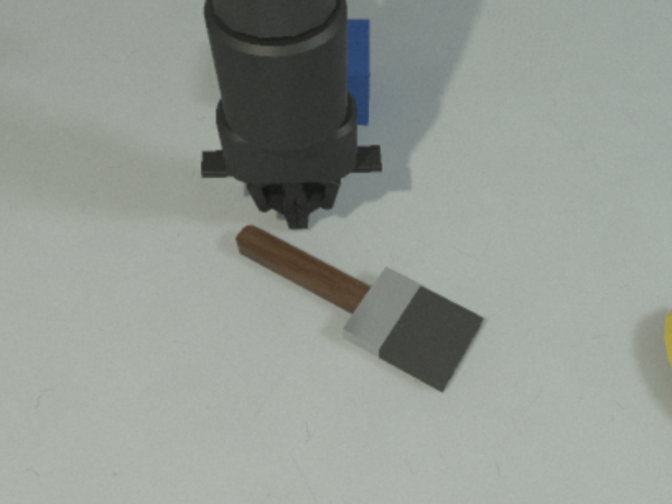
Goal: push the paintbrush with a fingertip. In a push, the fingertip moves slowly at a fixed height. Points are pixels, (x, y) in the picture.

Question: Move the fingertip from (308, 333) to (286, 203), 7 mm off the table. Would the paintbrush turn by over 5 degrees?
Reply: Yes
